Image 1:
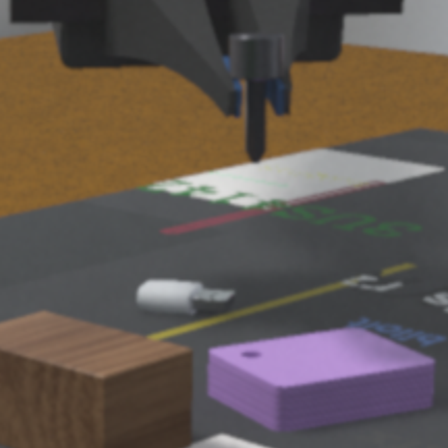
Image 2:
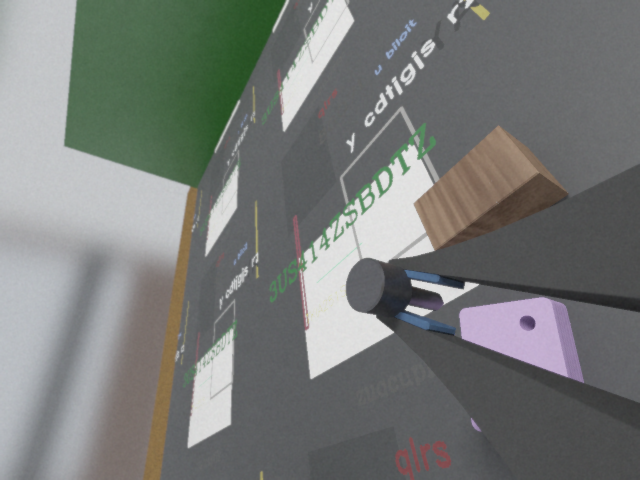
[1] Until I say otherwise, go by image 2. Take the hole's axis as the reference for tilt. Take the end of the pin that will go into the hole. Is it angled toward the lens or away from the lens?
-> Away from the lens
